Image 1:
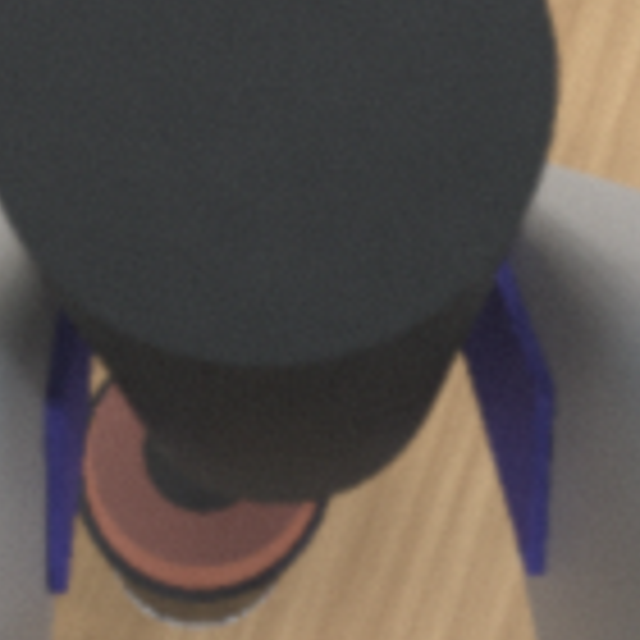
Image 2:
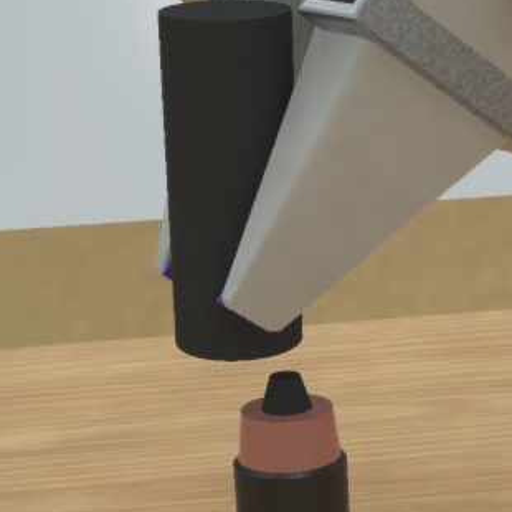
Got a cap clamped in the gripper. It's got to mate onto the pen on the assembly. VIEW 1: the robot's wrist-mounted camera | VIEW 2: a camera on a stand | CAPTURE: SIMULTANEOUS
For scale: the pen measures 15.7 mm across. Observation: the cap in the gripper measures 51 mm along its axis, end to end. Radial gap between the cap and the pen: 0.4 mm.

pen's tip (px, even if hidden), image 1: [206, 437]
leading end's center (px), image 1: [285, 332]
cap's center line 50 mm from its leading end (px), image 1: [268, 70]
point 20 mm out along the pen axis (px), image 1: [209, 388]
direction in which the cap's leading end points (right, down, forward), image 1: [-0.04, 0.40, 0.92]
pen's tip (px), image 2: [284, 375]
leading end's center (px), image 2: [239, 340]
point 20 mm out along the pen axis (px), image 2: [276, 247]
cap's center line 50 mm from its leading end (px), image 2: [224, 13]
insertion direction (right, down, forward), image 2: [0.04, 0.97, 0.25]
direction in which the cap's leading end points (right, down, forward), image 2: [0.01, 0.96, 0.30]
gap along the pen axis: 5 mm
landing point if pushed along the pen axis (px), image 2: [241, 374]
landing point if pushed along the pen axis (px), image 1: [280, 348]
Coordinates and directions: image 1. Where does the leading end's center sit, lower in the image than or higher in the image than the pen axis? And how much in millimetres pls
higher, 5 mm
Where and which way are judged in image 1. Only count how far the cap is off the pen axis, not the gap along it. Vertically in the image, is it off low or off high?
High
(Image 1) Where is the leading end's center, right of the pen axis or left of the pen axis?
right
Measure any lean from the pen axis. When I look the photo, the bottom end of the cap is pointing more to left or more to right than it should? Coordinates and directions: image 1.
right
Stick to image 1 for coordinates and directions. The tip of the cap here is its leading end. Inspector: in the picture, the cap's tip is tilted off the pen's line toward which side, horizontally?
Right
